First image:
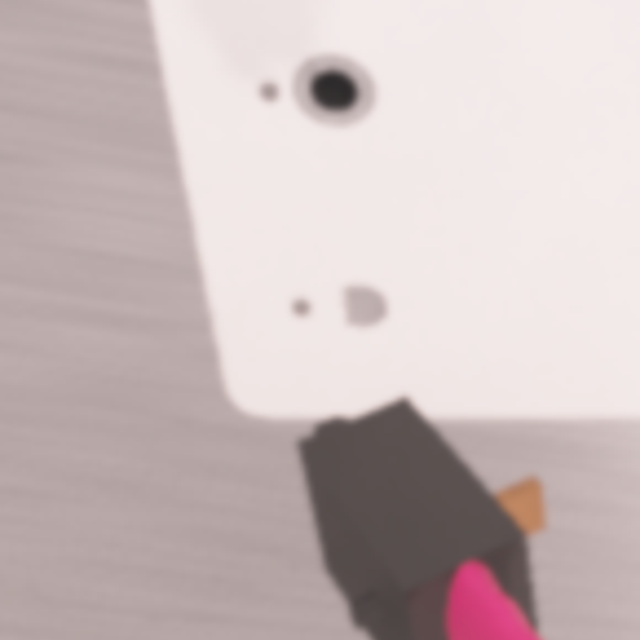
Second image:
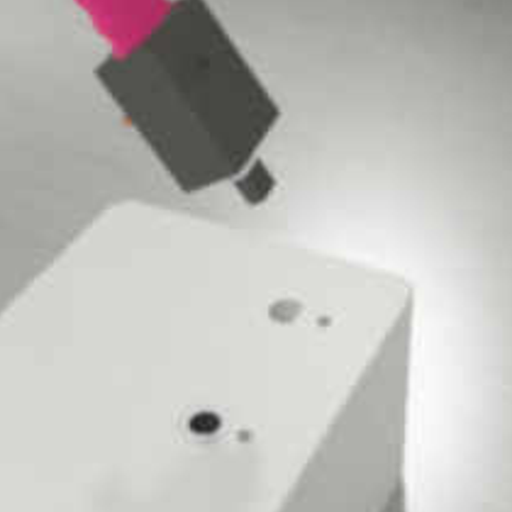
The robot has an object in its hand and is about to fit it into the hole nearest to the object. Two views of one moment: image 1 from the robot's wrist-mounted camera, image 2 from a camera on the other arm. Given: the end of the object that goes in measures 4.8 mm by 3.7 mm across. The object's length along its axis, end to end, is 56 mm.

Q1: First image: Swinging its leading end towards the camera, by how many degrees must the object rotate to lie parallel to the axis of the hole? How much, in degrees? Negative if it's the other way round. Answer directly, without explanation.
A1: +15

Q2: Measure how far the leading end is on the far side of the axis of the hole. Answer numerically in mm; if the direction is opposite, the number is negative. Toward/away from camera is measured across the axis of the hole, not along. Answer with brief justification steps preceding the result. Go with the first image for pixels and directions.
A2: The first image: leading end at (331, 439), hole at (360, 306)
The second image: leading end at (263, 194), hole at (287, 311)
Let g be the gap along the axis, d the offset away from the first image's camera, and s the offset to the right in the first image
s ≈ 0.1 mm
In the first image it looks 11.1 mm out along the axis: 0.64 g + 0.77 d = 11.1
In the second image it looks -2.6 mm across the axis (right is positive): 0.67 d - 0.75 s = -2.6
Solving: g = 21.9 mm, d = -3.8 mm
So: -3.8

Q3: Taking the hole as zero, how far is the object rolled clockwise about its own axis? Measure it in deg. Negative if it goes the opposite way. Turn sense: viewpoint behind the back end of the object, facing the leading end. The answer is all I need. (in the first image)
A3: -3

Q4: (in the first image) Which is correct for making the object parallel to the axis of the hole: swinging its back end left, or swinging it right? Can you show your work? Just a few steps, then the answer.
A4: Leading end at (331, 439)
20 mm back along its center line: (441, 584)
If it were straight, that would be at (287, 638)
The difference has a component of 139.1 px right
At about 14.12 px/mm, that's 139.1 / 14.12 = 9.9 mm
Its back end leans asin(9.9 / 20) = 30° that way, so its leading end points left
So: left
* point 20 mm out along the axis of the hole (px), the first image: (327, 455)
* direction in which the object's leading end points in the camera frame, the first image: [-0.54, -0.40, 0.74]
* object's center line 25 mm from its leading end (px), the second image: (147, 33)
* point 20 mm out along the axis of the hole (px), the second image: (284, 193)
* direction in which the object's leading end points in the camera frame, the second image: [0.55, 0.74, 0.39]
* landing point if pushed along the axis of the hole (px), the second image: (269, 324)
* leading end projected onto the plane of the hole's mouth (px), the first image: (367, 276)
